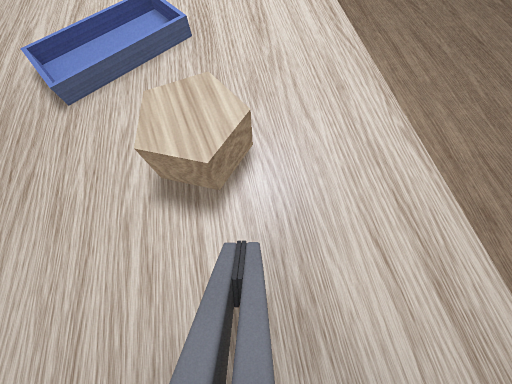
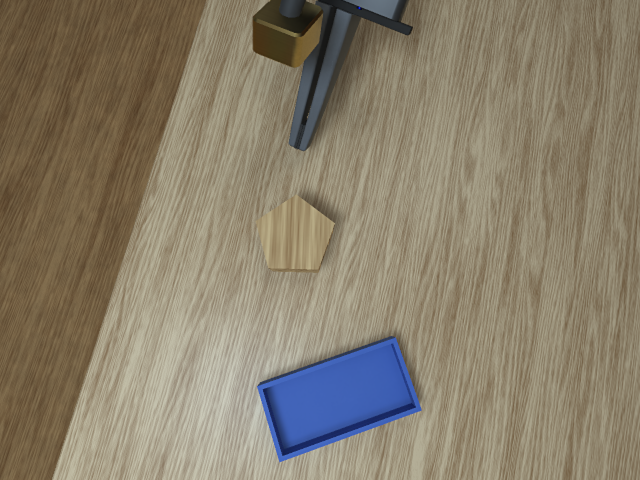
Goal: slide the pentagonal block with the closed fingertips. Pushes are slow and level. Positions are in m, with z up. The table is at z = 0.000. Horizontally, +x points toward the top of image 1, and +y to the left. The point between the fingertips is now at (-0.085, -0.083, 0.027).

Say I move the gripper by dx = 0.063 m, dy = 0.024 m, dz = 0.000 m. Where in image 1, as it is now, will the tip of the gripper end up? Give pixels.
(207, 150)

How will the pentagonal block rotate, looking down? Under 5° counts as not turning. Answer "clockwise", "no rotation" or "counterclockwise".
no rotation
